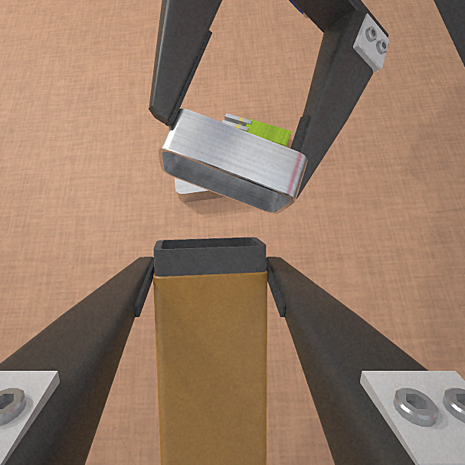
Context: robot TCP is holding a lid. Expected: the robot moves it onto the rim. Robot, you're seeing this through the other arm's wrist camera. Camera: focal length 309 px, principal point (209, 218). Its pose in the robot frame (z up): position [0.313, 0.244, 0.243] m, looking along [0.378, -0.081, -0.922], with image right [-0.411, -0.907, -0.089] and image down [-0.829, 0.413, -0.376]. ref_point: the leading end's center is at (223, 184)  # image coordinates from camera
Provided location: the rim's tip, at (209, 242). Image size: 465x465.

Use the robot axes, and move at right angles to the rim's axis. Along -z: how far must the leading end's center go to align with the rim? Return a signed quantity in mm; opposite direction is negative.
10.3
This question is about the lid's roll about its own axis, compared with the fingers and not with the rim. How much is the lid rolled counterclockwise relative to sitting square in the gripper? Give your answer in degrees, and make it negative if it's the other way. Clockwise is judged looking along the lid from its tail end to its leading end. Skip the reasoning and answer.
-26
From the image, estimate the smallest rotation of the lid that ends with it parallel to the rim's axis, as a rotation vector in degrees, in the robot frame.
[-18, -16, 17]
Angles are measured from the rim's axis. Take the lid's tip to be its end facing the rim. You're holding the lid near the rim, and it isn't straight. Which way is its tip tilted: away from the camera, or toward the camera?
toward
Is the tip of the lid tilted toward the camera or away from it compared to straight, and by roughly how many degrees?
Toward the camera, 22°
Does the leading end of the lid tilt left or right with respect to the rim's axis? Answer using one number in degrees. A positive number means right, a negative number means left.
-20
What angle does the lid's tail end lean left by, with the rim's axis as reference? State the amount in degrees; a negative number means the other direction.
-20
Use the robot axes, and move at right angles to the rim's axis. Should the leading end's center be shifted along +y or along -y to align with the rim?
+y
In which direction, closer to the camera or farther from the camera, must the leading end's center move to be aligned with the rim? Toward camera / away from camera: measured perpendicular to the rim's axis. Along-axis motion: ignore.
farther
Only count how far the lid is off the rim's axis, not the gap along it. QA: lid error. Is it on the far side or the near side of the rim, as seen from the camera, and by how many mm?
Near side, 12.2 mm
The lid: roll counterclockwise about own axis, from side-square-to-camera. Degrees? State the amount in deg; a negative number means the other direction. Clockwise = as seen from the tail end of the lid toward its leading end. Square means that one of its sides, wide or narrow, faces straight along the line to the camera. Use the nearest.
1
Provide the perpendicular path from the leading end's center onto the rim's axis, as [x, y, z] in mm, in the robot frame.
[7.9, 3.2, -10.3]
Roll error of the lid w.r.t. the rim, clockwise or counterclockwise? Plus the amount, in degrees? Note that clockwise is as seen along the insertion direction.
3° clockwise
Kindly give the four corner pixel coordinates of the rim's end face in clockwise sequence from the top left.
(156, 240), (255, 236), (268, 246), (152, 250)
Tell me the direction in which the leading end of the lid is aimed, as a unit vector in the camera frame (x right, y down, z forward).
[-0.34, 0.91, -0.23]
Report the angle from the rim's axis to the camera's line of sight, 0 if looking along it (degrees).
78
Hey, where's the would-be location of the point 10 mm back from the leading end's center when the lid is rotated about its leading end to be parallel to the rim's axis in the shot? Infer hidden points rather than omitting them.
(222, 154)
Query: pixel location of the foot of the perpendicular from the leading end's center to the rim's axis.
(208, 184)
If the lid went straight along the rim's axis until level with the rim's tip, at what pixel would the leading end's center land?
(224, 249)
